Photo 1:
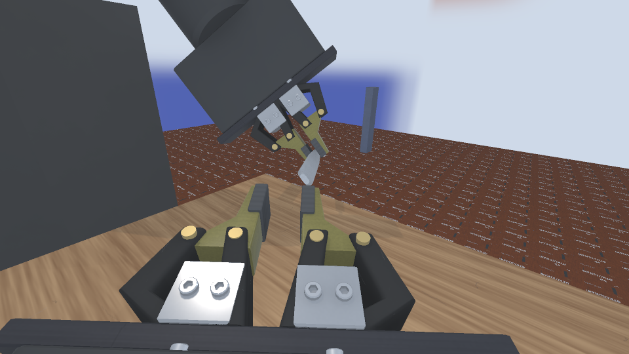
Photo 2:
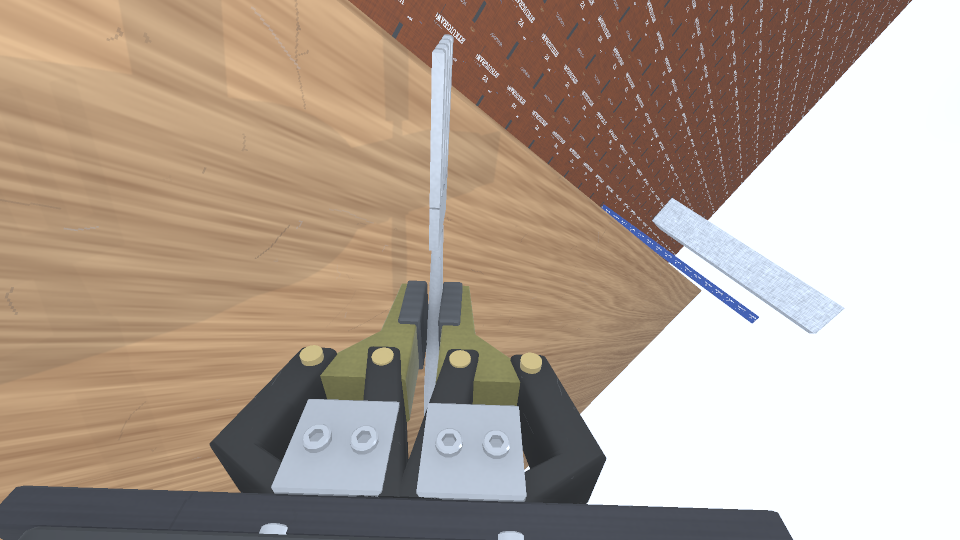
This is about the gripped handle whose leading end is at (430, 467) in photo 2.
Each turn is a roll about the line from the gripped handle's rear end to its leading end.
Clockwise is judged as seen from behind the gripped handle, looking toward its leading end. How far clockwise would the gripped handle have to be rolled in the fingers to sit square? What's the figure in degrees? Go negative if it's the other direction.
-1

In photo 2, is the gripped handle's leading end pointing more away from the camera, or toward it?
Away
